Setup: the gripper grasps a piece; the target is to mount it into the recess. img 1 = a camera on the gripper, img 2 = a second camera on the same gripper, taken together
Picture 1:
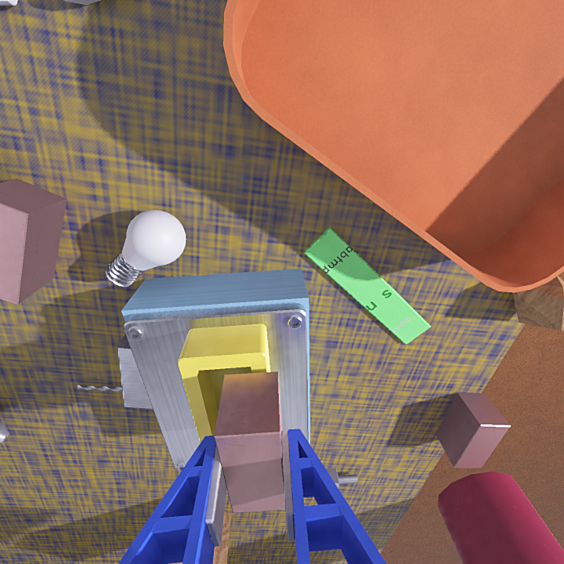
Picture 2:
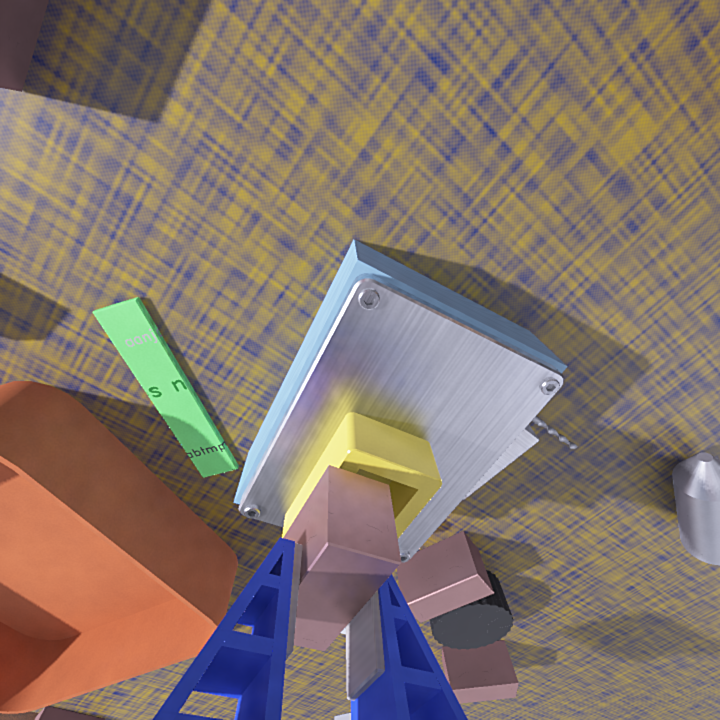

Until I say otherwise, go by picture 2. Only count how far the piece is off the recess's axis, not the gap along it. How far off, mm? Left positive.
9.8 mm

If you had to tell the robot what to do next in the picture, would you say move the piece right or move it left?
I'd say move it right.

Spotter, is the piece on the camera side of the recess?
Yes

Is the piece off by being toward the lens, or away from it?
Toward the lens, 5.4 mm.
